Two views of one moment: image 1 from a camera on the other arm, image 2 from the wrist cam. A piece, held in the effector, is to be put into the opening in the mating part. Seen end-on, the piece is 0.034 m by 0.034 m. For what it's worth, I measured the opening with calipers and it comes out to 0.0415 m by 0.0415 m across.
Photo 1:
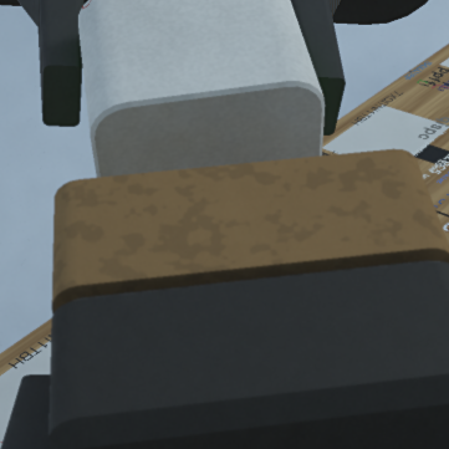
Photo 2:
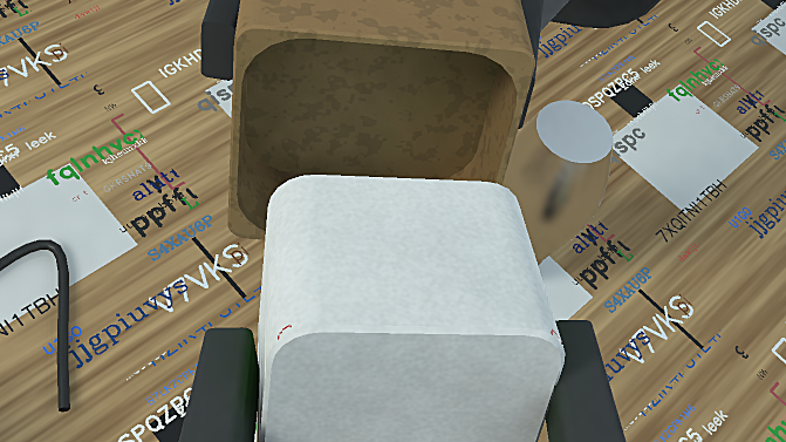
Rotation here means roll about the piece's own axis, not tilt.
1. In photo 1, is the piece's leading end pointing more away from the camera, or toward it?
Toward
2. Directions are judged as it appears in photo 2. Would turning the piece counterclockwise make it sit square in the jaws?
Yes
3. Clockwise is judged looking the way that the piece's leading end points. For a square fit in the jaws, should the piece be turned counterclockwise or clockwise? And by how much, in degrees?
Counterclockwise, 9°
